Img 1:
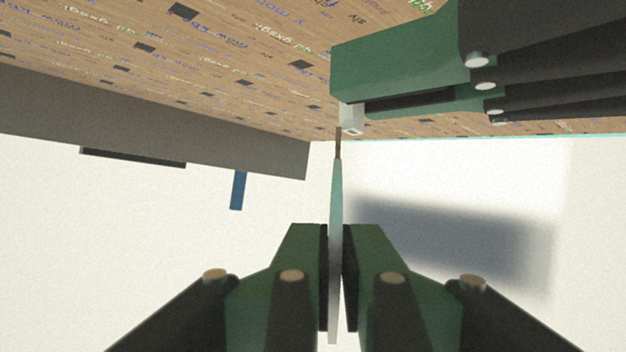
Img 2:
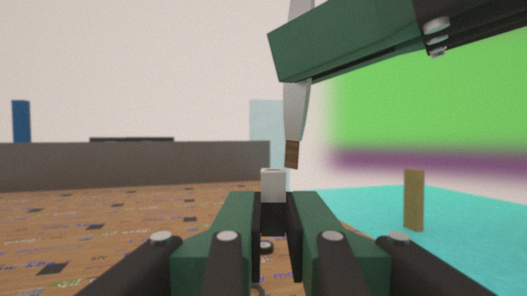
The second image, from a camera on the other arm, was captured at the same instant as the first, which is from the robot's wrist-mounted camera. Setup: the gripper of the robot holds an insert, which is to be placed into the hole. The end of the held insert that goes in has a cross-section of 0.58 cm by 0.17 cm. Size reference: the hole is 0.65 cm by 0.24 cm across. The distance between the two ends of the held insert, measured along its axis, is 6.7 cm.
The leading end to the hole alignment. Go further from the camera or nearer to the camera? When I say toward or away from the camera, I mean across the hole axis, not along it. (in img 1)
further
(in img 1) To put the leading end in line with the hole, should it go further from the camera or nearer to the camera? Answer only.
further
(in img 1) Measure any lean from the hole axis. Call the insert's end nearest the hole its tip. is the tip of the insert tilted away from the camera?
yes
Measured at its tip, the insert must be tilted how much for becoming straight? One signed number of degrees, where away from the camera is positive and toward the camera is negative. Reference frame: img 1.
-2°
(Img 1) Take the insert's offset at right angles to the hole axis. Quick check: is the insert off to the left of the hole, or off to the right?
It's off to the left.
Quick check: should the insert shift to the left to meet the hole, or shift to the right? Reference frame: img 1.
It should shift to the right.
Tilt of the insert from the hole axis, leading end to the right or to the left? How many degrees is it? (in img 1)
1° right
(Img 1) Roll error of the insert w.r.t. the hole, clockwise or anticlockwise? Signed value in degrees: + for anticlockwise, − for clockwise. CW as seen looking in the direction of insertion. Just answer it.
-32
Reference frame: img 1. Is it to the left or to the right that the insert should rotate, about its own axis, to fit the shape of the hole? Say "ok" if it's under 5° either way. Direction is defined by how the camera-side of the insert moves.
left
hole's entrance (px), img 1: (352, 132)
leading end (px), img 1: (338, 128)
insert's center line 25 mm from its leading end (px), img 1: (336, 203)
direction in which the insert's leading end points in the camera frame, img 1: [0.04, -0.99, 0.16]
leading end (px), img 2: (291, 168)
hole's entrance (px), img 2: (273, 169)
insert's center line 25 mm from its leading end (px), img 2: (295, 102)
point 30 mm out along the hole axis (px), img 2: (273, 88)
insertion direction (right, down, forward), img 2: [0.00, 0.98, 0.19]
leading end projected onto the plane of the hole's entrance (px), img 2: (291, 168)
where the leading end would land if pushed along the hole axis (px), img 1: (338, 128)
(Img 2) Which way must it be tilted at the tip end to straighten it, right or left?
right
